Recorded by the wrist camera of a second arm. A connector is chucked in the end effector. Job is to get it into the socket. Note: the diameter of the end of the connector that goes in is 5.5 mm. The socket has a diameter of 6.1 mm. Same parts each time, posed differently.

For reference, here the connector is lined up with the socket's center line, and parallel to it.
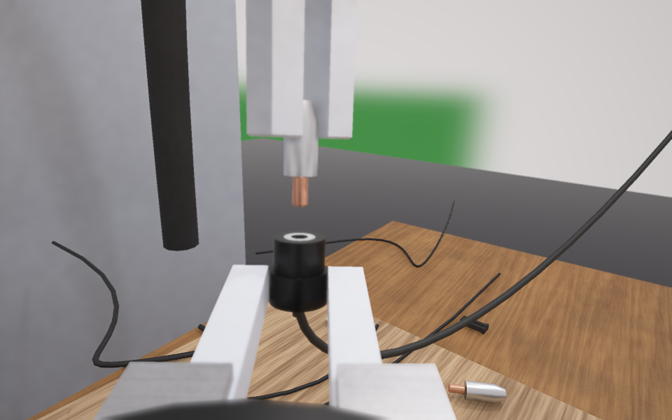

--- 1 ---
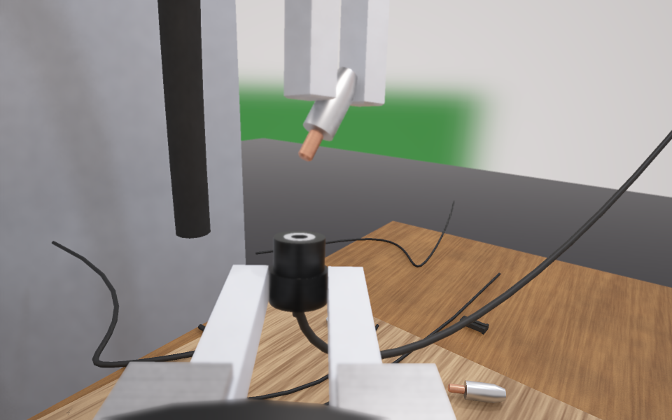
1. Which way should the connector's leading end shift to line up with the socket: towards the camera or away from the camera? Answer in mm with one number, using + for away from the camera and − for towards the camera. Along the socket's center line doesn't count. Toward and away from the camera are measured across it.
-3
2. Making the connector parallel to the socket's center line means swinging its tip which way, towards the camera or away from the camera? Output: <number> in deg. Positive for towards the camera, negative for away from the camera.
-18
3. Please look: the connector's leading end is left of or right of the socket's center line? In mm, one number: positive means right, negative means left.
1
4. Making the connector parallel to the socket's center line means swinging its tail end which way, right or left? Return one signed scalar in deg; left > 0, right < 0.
26
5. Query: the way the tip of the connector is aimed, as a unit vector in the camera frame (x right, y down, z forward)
[-0.44, 0.89, -0.15]

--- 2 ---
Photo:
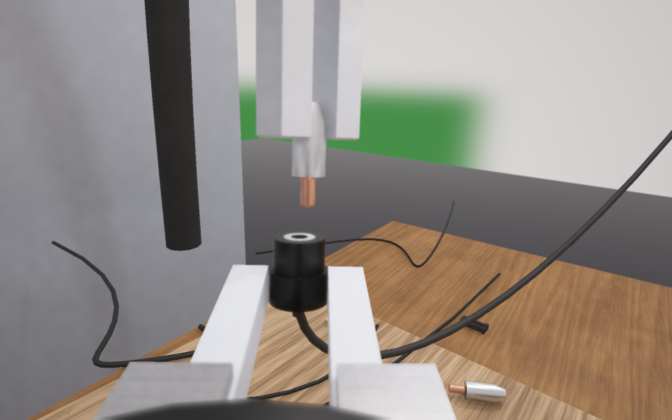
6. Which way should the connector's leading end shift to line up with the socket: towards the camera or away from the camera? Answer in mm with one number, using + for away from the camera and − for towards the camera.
-2
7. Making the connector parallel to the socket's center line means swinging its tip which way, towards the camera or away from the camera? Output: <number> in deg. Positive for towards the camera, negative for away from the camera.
0
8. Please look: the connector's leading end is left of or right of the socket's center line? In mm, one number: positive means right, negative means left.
3
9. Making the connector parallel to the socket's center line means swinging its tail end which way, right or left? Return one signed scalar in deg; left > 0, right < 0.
0
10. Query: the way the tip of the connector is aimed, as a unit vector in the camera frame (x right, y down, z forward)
[-0.03, 0.98, 0.18]
